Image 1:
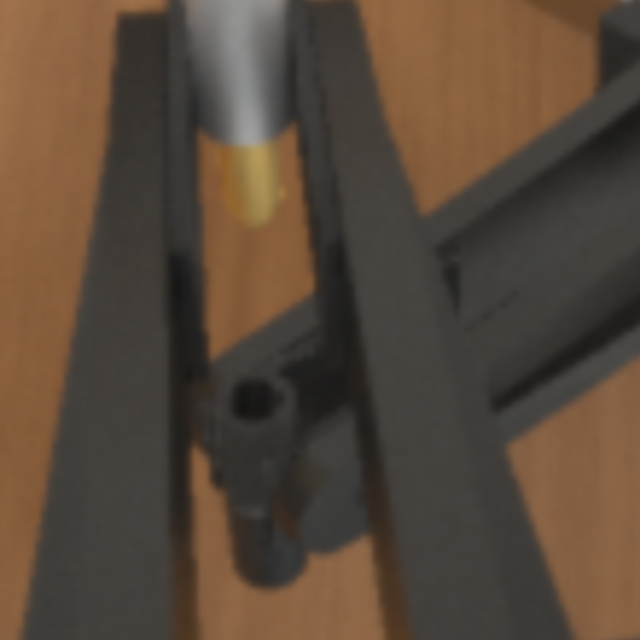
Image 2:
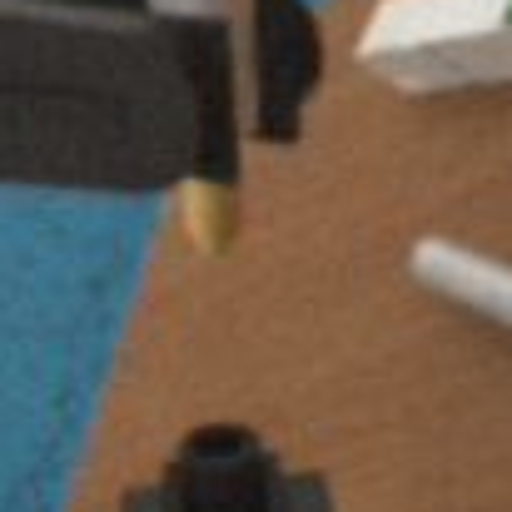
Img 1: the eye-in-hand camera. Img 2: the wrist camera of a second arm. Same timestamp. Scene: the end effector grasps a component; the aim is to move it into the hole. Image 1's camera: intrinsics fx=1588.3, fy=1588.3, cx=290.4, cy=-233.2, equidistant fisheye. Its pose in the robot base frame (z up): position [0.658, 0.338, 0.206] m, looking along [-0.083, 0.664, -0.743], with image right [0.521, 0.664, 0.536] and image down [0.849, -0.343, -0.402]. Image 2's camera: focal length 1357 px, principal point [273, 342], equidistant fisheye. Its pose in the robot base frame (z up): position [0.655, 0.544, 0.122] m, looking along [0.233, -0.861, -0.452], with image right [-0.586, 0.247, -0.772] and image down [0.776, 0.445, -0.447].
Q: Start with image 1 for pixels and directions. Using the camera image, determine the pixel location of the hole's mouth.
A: [254, 399]
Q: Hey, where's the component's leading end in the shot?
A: [253, 219]
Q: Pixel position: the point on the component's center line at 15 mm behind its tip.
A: [244, 100]
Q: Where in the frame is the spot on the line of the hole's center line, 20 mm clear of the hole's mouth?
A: [241, 268]
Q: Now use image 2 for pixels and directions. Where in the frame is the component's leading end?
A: [217, 250]
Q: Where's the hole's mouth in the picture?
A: [218, 441]
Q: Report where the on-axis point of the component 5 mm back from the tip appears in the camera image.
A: [214, 204]
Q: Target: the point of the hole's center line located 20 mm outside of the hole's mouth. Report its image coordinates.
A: [204, 276]
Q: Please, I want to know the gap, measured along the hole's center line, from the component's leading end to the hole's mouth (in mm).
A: 24.0 mm
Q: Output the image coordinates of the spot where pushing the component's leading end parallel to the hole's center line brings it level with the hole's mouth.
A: [233, 455]
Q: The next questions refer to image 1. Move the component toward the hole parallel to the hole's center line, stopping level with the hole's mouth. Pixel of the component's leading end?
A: [267, 379]
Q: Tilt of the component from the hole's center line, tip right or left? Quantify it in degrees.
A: 0 deg
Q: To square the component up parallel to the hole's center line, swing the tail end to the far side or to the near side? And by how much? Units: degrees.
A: Near side, 1 deg
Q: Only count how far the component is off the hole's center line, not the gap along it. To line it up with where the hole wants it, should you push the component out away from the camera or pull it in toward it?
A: Pull in
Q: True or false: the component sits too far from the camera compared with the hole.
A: True
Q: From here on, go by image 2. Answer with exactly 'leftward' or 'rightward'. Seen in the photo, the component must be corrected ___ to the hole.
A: leftward
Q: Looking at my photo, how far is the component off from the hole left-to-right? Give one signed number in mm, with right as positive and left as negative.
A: +1.5 mm
